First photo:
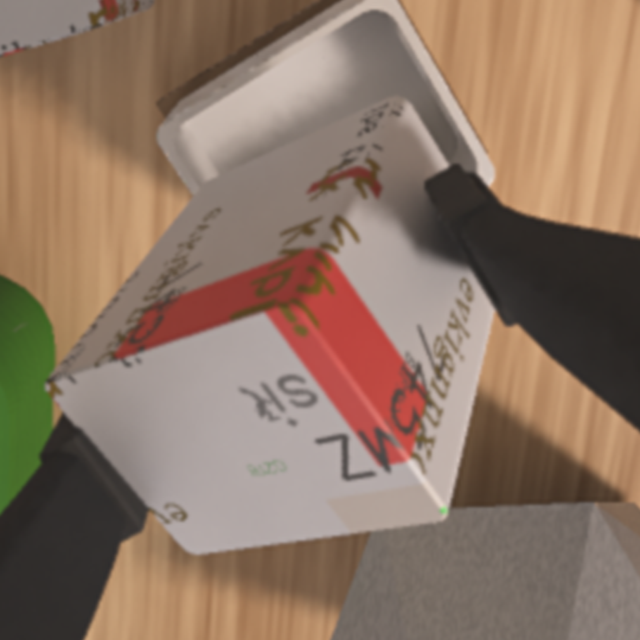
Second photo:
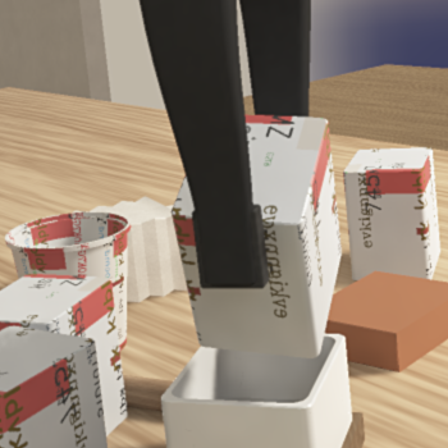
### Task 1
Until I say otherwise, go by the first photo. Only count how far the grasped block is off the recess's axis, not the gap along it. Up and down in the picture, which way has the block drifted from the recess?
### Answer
Down
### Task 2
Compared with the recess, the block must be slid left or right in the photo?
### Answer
Left
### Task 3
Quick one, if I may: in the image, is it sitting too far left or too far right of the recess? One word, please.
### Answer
right
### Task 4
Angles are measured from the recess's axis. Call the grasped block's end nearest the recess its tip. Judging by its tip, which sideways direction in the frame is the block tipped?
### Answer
Right
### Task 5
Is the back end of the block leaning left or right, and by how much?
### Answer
Left, 19°
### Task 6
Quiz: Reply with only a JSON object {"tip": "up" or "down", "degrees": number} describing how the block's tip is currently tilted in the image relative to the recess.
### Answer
{"tip": "up", "degrees": 18}
